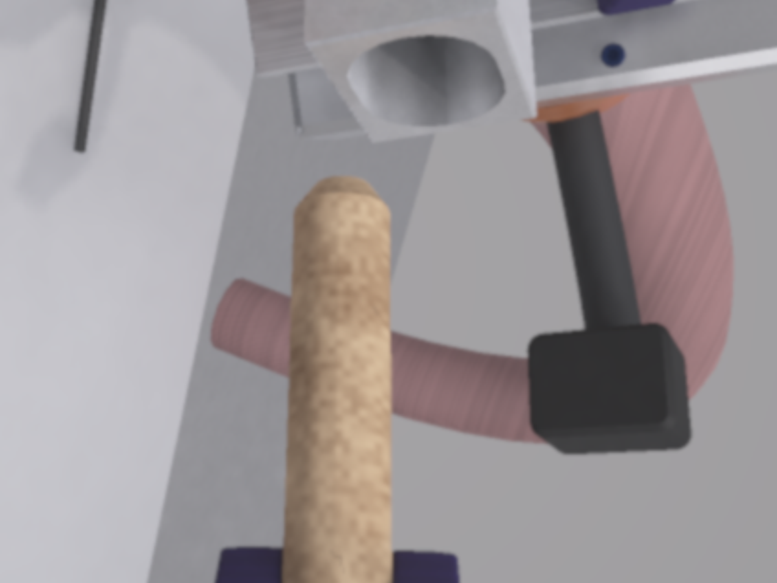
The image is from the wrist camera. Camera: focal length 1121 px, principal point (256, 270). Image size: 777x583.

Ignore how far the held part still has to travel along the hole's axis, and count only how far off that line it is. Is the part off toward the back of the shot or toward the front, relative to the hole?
Toward the back
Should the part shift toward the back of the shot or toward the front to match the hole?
Toward the front
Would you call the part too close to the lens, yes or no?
No
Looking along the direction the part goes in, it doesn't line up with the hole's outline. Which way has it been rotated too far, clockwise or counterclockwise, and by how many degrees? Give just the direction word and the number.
clockwise 16
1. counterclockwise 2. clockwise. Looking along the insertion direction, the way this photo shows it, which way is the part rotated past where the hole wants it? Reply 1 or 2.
2
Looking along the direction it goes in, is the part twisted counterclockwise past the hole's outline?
No.
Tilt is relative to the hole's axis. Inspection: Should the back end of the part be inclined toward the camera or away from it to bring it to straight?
The back end should be inclined 3° away from the camera.
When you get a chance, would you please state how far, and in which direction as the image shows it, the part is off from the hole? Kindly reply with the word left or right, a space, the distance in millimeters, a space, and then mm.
left 10.7 mm
